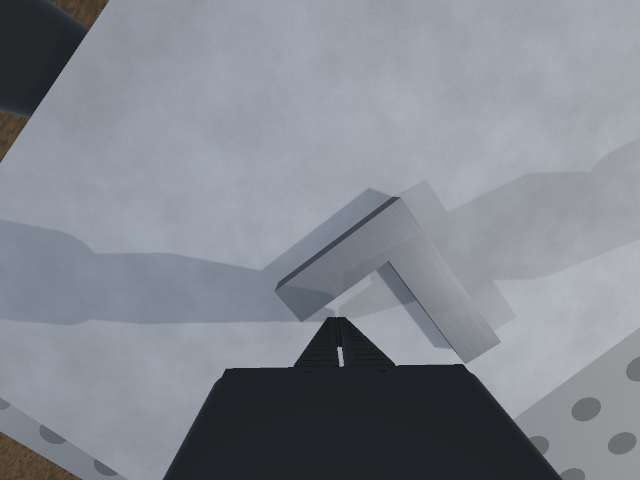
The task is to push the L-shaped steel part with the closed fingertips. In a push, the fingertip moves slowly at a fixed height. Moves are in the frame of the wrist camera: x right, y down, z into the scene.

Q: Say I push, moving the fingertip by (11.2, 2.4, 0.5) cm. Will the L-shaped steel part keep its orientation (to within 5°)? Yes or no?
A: No

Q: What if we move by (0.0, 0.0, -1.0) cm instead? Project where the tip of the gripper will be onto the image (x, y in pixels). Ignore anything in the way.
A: (337, 327)
